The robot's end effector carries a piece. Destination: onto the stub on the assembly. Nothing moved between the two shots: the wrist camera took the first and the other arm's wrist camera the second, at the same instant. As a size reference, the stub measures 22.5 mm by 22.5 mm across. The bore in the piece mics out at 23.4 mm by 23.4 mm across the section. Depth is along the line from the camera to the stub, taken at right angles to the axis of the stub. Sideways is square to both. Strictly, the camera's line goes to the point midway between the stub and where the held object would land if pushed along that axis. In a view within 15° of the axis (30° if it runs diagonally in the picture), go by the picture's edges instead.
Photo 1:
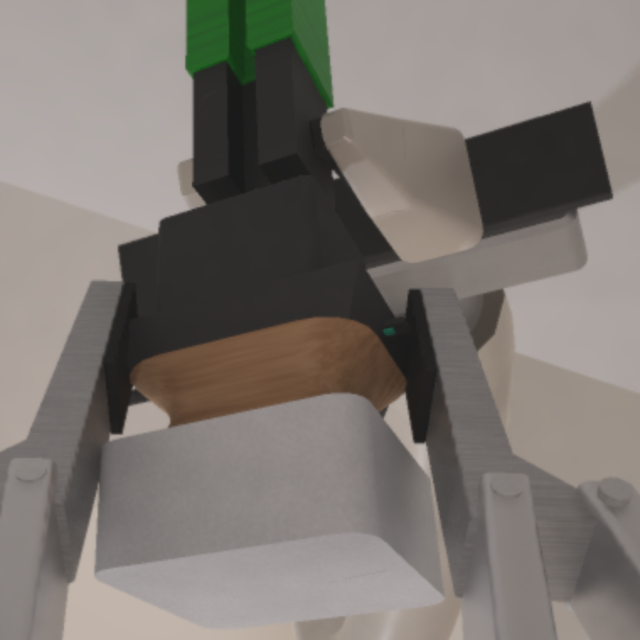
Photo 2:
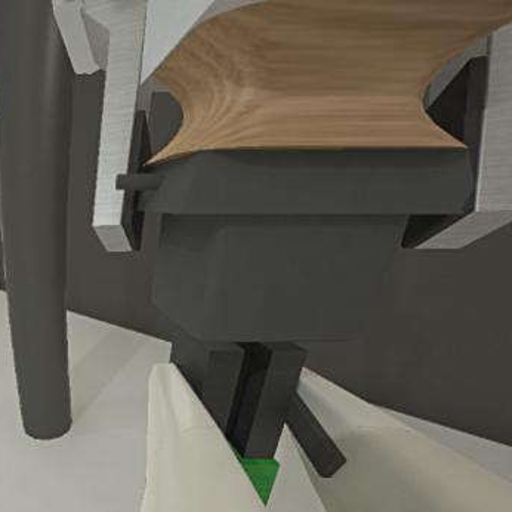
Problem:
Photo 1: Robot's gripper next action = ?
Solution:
Move the piece 0.0006 m right and 0.0054 m closer to the camera. Then slide it straight on.
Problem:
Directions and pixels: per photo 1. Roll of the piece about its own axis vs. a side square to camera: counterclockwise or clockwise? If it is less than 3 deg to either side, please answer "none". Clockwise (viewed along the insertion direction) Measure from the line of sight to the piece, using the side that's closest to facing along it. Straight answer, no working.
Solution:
counterclockwise
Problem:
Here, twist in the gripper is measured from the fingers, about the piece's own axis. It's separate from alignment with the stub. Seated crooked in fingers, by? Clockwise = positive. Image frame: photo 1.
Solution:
-24°
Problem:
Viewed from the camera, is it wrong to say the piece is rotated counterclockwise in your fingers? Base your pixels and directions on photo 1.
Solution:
No
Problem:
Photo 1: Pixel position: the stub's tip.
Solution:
(266, 202)
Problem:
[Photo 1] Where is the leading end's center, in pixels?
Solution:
(264, 242)
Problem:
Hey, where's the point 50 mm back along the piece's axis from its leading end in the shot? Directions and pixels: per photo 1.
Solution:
(273, 466)
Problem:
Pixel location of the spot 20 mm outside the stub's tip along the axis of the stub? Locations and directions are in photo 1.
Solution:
(269, 284)
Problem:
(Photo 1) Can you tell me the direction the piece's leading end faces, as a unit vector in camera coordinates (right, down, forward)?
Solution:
[-0.01, -0.89, 0.46]
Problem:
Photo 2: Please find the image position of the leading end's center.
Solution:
(239, 316)
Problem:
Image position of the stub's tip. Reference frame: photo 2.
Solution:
(234, 334)
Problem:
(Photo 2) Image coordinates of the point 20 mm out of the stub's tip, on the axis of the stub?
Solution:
(252, 254)
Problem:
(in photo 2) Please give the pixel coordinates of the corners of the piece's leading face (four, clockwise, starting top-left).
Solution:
(148, 299), (268, 299), (369, 342), (197, 342)
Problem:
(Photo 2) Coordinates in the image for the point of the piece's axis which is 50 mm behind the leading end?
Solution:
(298, 56)
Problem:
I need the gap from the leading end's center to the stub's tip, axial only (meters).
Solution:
0.0061 m
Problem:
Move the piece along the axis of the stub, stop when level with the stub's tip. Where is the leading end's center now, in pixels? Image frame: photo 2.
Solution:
(233, 340)
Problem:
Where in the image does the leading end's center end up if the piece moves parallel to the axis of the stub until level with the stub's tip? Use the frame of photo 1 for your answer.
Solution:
(264, 218)
